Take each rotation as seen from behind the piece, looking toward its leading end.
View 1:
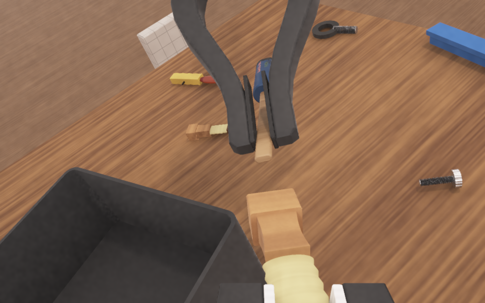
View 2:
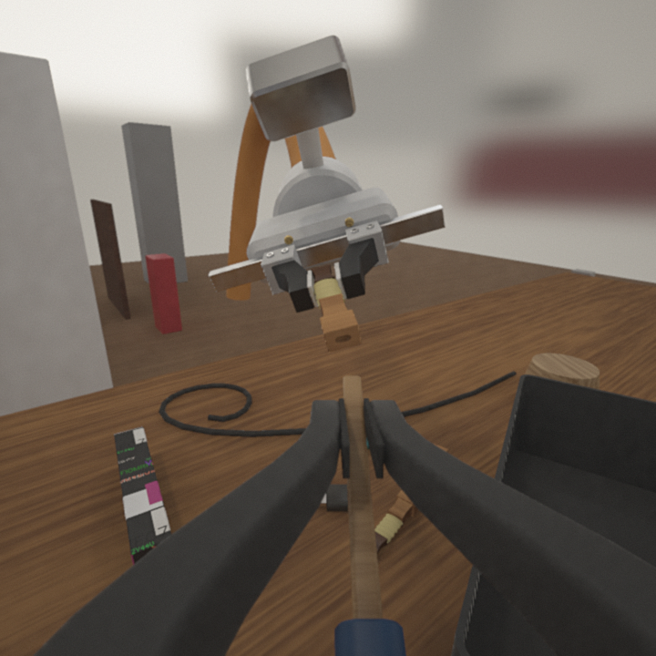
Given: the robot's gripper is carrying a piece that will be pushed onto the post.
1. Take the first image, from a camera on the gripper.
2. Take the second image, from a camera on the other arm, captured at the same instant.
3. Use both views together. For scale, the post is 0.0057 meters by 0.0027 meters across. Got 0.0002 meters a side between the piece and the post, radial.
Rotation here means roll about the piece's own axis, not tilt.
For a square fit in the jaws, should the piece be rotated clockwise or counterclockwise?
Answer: clockwise
